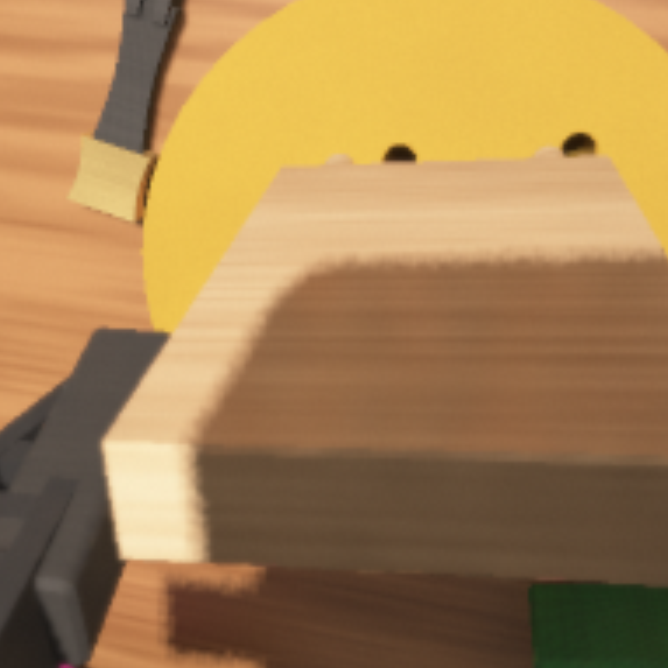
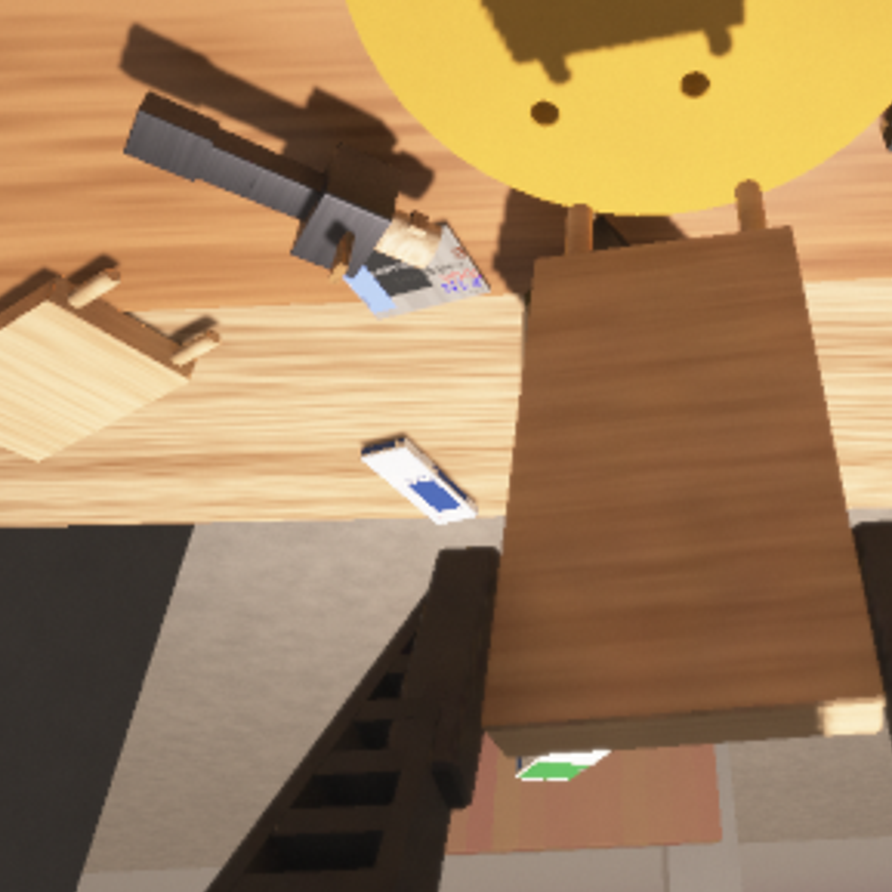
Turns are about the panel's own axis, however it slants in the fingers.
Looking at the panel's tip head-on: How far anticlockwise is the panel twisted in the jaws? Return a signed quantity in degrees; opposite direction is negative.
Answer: -4
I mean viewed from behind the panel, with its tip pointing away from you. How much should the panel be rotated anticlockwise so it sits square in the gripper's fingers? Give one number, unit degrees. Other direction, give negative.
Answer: -4
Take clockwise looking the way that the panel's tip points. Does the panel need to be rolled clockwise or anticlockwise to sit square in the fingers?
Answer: Clockwise
